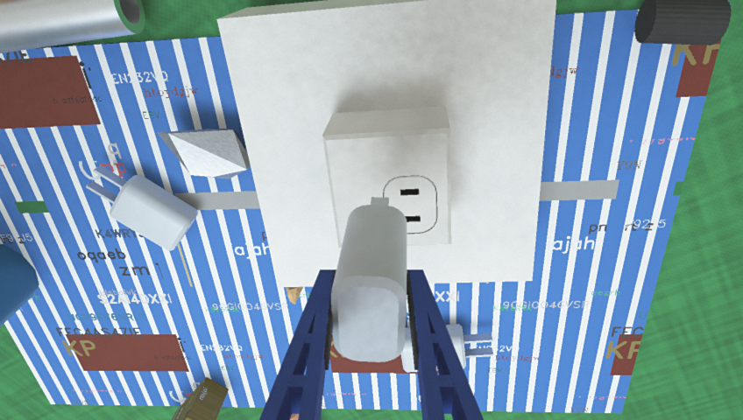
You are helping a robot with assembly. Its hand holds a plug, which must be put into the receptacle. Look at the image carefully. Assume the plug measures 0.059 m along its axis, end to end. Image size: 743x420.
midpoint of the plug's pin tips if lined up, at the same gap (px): [410, 235]
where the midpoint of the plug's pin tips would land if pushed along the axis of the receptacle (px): [383, 186]
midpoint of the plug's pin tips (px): [380, 214]
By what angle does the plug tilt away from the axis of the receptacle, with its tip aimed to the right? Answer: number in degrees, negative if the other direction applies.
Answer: 0
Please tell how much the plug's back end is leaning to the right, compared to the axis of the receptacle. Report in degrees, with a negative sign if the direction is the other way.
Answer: 0
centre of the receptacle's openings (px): [410, 205]
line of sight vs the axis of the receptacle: 28°
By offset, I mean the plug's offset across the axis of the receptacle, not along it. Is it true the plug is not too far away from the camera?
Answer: Yes
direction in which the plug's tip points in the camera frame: [0.07, -0.48, 0.87]
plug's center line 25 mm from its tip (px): [376, 252]
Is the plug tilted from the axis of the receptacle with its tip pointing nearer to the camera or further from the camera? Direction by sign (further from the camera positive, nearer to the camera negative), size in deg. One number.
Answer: 0
